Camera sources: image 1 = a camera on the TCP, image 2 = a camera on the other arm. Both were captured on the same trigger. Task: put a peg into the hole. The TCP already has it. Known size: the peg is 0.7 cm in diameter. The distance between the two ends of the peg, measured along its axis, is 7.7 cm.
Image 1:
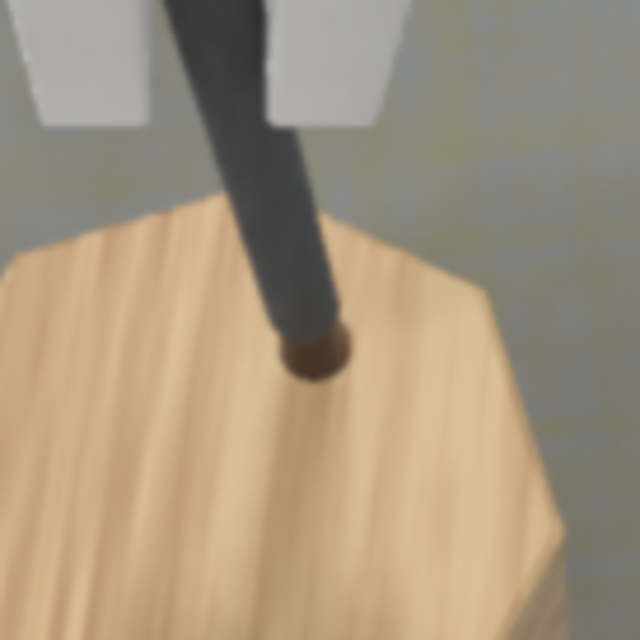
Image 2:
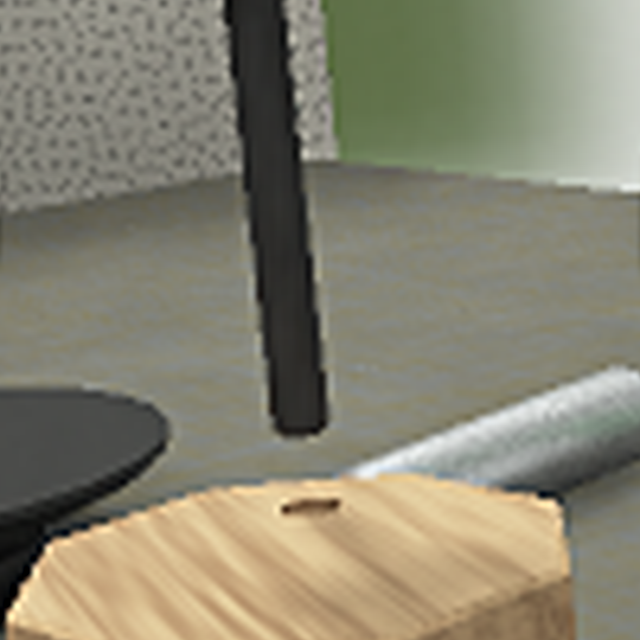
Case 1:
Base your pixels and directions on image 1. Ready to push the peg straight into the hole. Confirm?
Yes. It's lined up and straight, so guide it straight in.
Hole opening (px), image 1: [315, 346]
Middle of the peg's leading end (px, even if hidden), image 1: [304, 311]
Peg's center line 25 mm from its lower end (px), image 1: [272, 204]
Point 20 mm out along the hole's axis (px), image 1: [292, 269]
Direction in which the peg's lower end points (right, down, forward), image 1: [0.14, 0.36, 0.92]
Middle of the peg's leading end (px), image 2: [301, 431]
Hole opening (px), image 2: [311, 507]
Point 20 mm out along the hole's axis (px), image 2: [293, 345]
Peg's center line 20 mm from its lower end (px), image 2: [283, 267]
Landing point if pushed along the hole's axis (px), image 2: [310, 507]
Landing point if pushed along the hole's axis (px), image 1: [314, 346]
